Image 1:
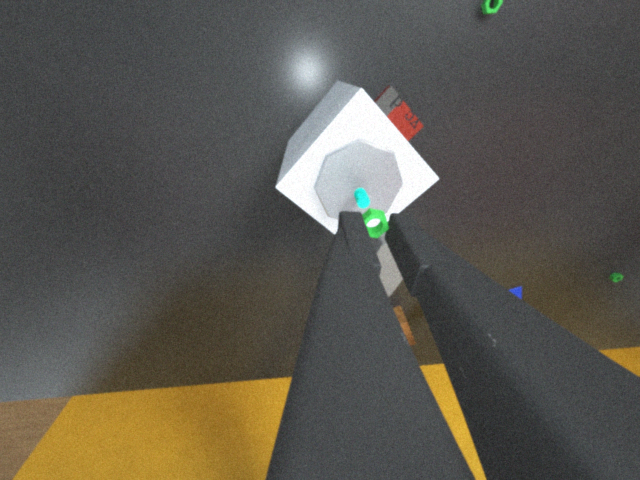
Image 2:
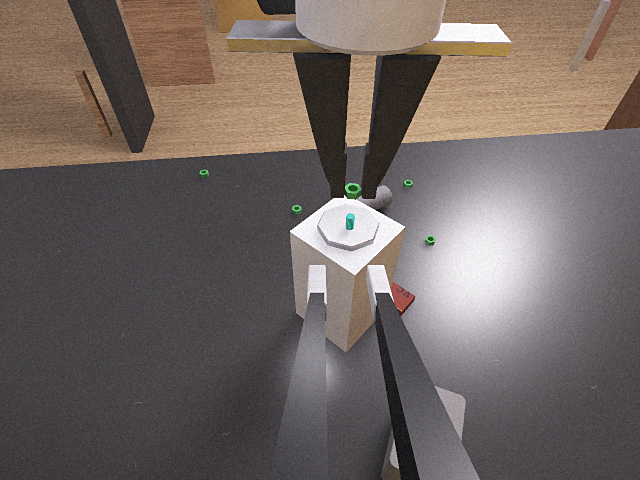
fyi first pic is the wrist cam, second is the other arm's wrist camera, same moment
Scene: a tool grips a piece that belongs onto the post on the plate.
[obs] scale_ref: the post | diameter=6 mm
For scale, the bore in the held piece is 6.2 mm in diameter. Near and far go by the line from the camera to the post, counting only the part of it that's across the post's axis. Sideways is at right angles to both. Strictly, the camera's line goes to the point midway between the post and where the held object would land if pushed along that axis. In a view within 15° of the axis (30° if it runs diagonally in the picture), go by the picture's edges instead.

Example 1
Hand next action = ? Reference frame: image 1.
Shift the piece 1 mm away from the camera. Then slide it straight on.
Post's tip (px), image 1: (363, 202)
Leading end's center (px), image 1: (372, 219)
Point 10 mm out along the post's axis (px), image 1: (368, 212)
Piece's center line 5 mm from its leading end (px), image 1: (374, 226)
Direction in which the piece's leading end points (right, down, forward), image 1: [-0.03, -0.55, 0.83]
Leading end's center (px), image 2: (352, 194)
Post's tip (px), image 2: (350, 215)
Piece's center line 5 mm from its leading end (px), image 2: (352, 188)
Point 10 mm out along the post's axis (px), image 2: (351, 204)
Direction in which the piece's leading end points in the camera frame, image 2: [0.00, 0.68, 0.73]
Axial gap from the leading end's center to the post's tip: 17 mm
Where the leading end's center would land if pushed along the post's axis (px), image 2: (350, 215)
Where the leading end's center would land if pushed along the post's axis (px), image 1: (364, 201)

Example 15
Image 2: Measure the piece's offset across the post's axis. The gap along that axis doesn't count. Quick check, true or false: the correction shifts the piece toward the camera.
True

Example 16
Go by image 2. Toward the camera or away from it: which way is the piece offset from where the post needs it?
Away
